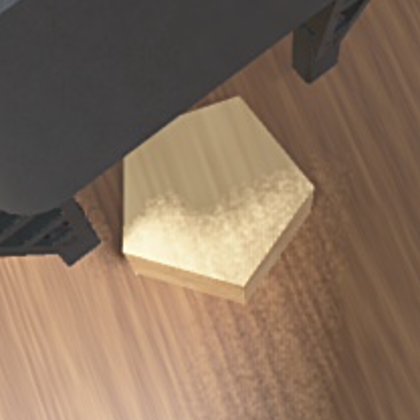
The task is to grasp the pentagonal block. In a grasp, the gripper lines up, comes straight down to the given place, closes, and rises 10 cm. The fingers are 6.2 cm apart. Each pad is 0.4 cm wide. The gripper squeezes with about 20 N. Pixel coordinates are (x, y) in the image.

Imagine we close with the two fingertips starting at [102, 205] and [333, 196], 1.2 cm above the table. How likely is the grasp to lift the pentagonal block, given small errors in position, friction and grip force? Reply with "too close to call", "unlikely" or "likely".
likely
